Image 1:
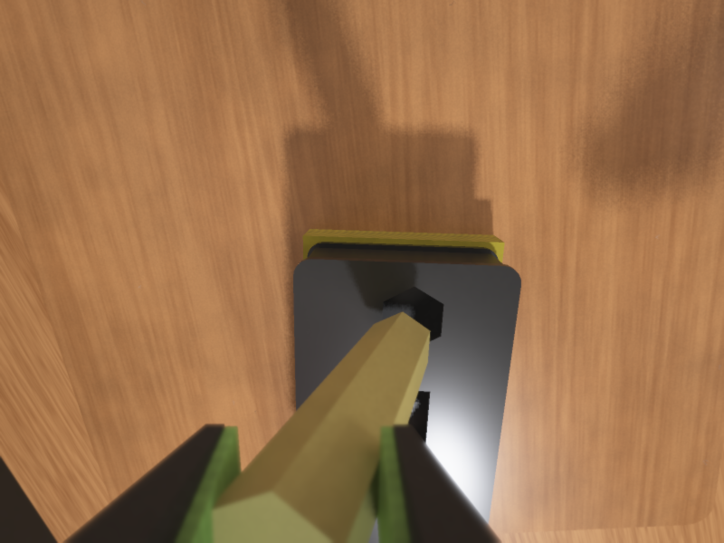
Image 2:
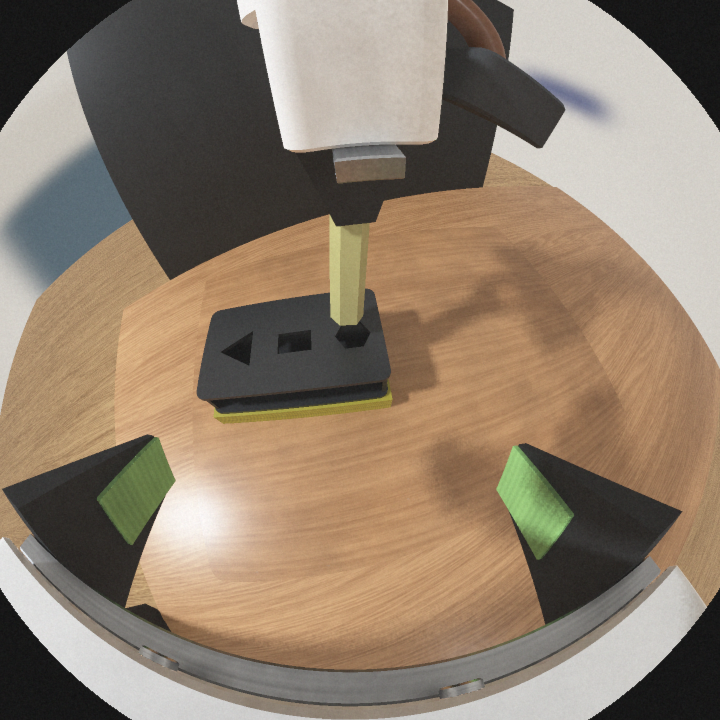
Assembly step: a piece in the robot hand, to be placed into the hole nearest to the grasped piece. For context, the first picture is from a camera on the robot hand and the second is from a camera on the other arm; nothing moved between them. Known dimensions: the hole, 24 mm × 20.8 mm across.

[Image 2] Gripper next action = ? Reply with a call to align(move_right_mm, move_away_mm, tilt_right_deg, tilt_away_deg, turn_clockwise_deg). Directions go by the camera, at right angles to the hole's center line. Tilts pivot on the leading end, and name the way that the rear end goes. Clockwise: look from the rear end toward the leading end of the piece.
align(2.8, -4.5, -5, -14, 0)
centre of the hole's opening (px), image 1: (412, 319)
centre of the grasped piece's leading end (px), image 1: (400, 343)
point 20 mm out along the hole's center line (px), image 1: (417, 344)
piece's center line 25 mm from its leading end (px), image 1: (382, 374)
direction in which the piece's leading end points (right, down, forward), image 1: [0.27, -0.15, 0.95]
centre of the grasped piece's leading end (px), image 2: (346, 316)
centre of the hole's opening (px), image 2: (352, 334)
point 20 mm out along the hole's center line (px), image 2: (351, 315)
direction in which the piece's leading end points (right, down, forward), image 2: [-0.05, 0.69, 0.72]
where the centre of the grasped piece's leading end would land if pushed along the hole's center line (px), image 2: (348, 329)
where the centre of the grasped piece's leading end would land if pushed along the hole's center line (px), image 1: (398, 325)

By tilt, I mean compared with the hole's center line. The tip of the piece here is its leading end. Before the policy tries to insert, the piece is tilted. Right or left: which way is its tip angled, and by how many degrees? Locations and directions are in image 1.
Right, 12 degrees
